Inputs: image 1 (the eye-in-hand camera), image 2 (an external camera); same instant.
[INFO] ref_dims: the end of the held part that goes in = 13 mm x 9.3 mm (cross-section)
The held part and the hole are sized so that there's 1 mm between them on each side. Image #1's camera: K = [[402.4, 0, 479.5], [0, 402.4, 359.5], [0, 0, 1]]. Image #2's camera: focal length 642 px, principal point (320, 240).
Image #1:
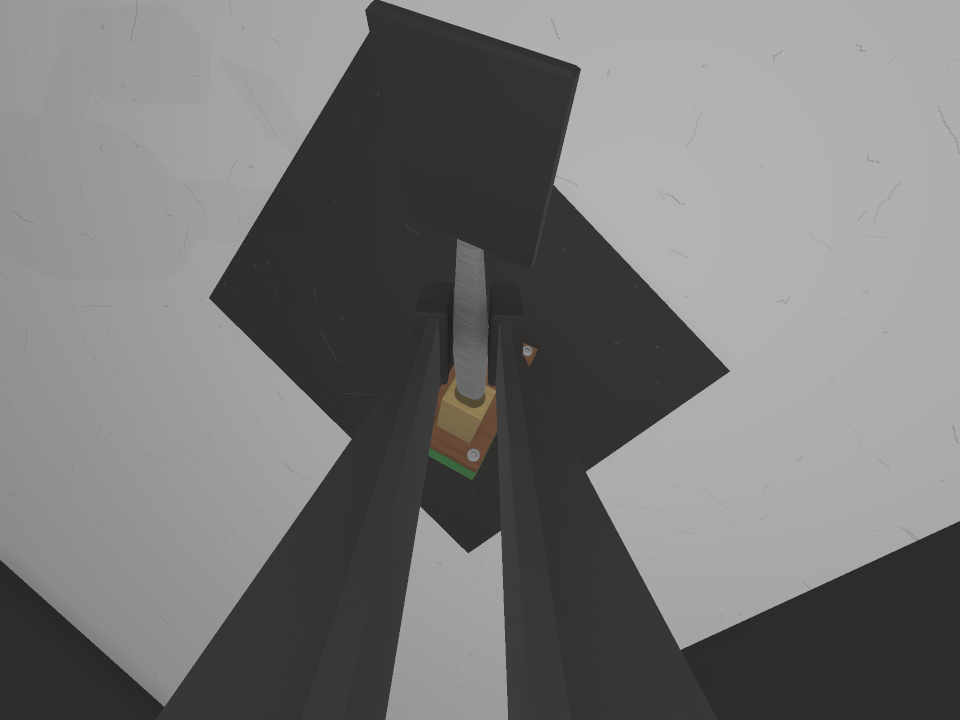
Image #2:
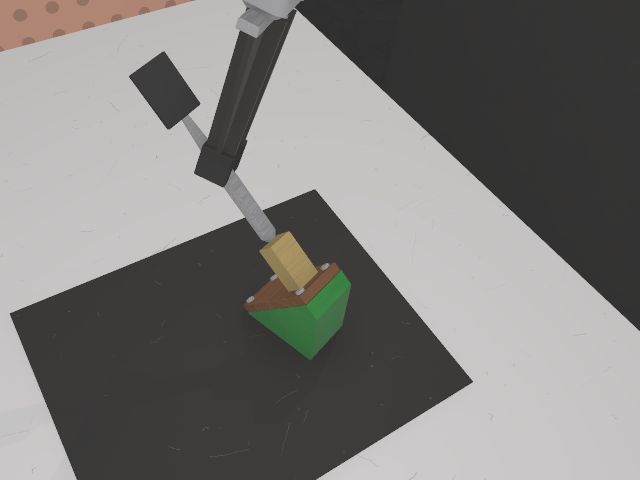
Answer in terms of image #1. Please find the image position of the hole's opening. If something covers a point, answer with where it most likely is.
(470, 394)
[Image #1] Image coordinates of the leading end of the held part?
(470, 390)
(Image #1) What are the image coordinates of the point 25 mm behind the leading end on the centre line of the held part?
(470, 370)
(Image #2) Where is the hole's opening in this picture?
(274, 241)
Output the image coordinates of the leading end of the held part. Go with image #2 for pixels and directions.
(271, 238)
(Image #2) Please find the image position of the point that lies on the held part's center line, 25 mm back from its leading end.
(251, 211)
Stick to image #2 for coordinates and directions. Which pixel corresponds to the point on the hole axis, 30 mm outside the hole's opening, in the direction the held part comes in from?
(249, 206)
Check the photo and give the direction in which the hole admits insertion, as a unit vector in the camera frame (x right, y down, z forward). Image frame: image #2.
[0.55, 0.80, 0.23]
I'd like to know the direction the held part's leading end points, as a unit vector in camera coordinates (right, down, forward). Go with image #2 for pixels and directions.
[0.51, 0.76, 0.40]
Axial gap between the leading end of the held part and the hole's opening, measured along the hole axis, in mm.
2.5 mm
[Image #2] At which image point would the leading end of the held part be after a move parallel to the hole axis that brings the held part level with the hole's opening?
(273, 241)
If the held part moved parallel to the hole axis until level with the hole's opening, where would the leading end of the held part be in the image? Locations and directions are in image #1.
(470, 392)
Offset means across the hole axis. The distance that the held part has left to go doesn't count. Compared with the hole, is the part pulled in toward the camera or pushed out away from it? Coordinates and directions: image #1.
Pushed out
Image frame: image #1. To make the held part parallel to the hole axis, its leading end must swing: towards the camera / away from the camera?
Towards
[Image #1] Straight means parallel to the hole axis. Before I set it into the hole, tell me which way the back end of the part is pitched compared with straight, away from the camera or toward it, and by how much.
Toward the camera by 8°
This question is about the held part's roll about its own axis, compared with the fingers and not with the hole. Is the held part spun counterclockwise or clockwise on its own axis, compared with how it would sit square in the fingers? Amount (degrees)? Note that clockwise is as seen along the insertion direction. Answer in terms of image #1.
25 degrees clockwise
